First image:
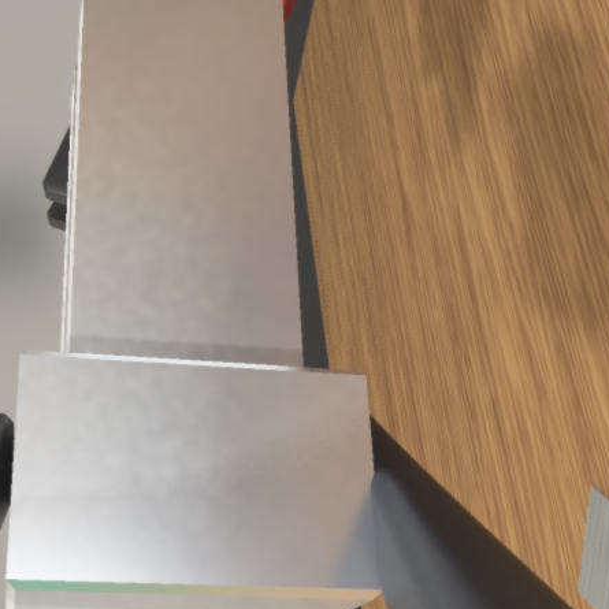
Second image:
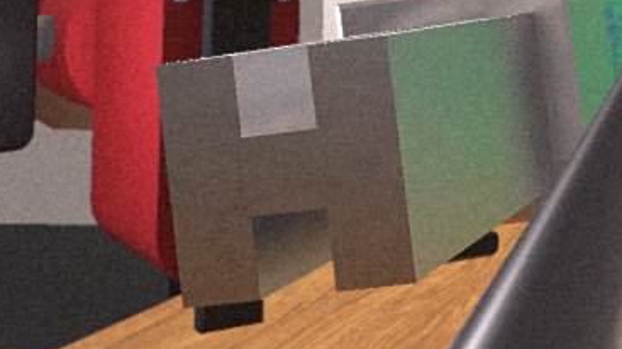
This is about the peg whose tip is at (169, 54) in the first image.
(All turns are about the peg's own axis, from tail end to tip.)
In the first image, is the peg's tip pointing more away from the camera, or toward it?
Away

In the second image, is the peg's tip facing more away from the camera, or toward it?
Toward

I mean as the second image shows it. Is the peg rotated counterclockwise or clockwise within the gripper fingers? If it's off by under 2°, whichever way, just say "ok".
Counterclockwise

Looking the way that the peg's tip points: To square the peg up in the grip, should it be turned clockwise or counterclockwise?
Counterclockwise
